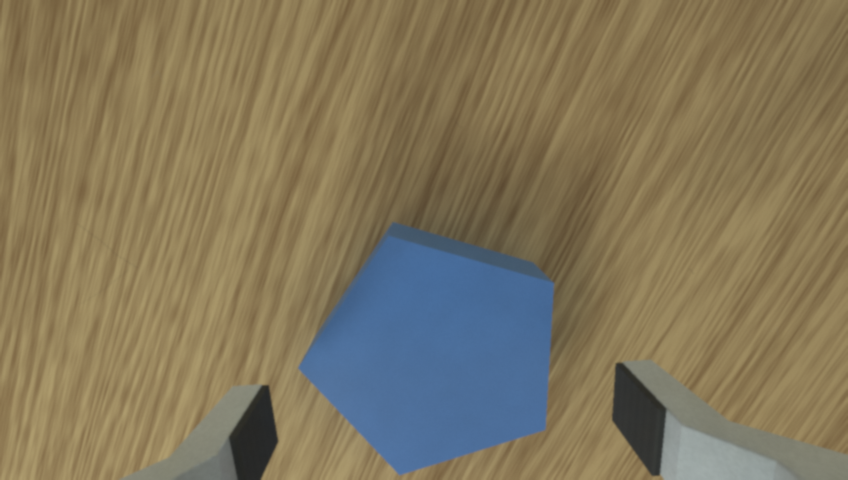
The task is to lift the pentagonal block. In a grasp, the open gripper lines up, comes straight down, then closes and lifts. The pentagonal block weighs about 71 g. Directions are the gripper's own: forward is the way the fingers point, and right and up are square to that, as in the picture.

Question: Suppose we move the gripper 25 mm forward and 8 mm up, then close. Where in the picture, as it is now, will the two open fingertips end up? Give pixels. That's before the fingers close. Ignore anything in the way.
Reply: (297, 338) and (574, 321)

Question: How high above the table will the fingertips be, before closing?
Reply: 10 mm

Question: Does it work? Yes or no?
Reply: Yes
